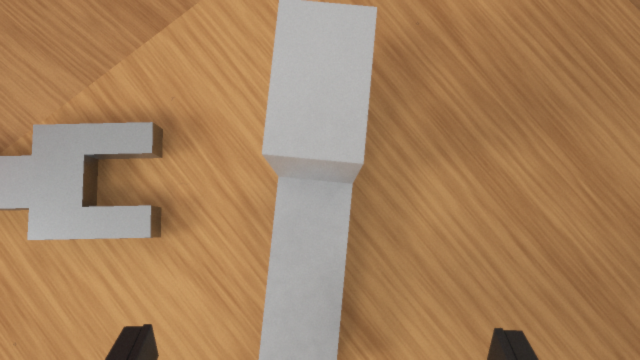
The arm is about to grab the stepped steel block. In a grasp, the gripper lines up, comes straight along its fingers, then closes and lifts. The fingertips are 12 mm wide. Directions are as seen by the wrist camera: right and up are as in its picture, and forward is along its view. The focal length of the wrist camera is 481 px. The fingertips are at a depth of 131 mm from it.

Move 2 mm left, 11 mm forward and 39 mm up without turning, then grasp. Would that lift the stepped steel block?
No
